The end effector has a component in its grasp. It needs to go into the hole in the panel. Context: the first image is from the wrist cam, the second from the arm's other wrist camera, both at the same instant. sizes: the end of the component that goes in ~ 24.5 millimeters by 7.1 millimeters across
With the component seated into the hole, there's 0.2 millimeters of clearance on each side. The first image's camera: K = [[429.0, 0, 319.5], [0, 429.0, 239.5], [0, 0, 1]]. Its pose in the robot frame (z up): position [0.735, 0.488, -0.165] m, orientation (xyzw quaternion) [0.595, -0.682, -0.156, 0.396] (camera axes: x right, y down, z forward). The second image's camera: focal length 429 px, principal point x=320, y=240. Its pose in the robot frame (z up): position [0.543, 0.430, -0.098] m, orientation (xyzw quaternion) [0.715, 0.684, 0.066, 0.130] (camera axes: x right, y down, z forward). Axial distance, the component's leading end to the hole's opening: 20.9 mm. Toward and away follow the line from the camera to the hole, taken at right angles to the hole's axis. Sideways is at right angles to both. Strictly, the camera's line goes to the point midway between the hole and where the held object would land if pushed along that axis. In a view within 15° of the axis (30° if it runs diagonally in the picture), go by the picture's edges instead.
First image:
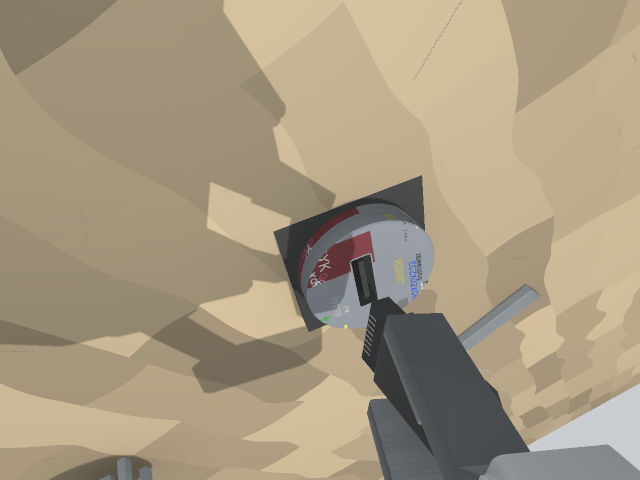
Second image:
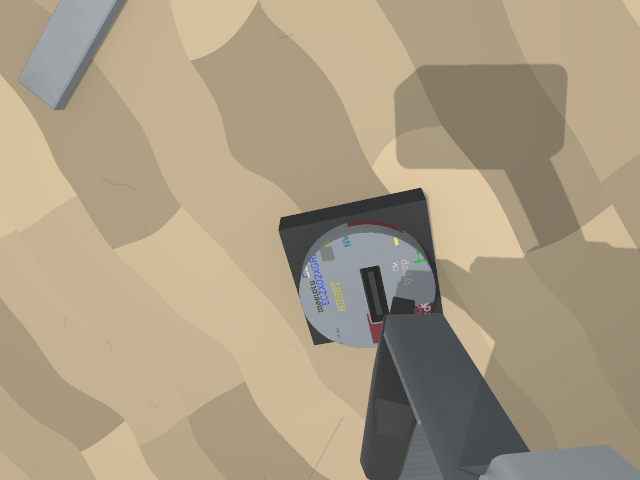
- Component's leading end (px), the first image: x=374, y=327
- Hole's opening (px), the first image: x=365, y=281
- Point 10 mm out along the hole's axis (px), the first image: x=376, y=299
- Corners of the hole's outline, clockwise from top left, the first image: x=350, y=261, x=370, y=253, x=378, y=299, x=360, y=307
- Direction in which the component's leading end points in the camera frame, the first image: [-0.48, -0.48, 0.74]
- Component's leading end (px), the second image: x=397, y=326
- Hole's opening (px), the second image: x=375, y=295
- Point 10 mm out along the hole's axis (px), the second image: x=377, y=310
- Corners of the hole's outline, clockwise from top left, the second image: x=359, y=268, x=379, y=265, x=390, y=319, x=371, y=323
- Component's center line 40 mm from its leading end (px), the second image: x=388, y=429
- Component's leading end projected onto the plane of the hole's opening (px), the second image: x=391, y=293
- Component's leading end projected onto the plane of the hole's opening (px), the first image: x=350, y=286
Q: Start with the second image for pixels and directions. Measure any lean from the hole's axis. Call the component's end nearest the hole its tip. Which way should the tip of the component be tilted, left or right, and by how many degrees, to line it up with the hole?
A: Left, 10 degrees
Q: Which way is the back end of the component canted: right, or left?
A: It's canted left.
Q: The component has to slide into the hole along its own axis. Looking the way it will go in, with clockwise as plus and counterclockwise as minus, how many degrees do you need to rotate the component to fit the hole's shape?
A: -19°
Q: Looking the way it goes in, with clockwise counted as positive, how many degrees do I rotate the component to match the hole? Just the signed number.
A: -19
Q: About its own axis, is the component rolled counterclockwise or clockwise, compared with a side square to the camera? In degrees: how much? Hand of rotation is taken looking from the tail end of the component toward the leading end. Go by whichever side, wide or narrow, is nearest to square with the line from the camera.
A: Clockwise, 6°
